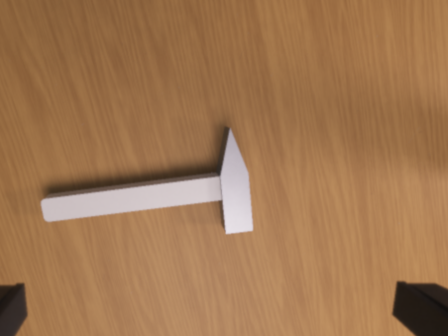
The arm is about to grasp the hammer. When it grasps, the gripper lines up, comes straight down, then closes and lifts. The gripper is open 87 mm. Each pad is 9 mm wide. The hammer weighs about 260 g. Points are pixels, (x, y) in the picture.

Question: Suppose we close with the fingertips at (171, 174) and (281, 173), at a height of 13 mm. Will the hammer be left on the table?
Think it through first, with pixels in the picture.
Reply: Way in: clear.
The fingers overlap it by 9 mm from their tips.
Width at the pads: 23 mm
Once gripped, the pads press on it about 5° from head-on.
Weight: about 260 g
Center of mass: (222, 189), 12 mm horizontally from the middle of where it's gripped
The pads can hold that.
Answer: No
